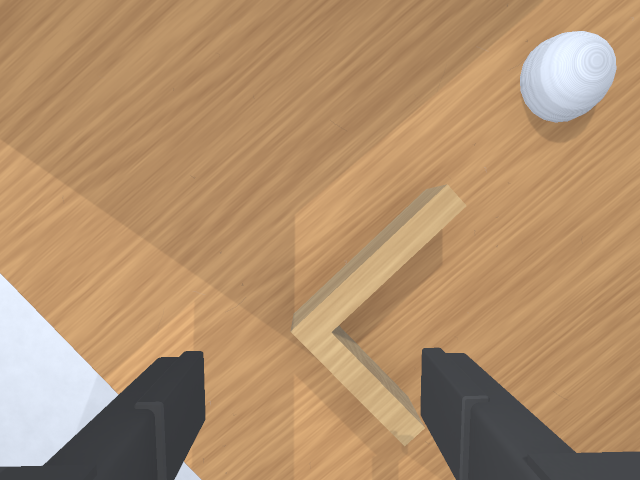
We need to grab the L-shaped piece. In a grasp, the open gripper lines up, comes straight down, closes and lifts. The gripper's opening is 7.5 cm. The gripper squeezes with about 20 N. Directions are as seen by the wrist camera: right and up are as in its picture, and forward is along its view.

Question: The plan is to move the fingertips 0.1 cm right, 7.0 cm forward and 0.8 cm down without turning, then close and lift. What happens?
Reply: It's held firmly, and lifts cleanly.

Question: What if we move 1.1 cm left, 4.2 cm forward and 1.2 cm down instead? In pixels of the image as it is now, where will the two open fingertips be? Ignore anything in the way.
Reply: [212, 371] and [369, 368]

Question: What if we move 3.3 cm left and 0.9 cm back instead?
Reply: [88, 399] and [325, 394]
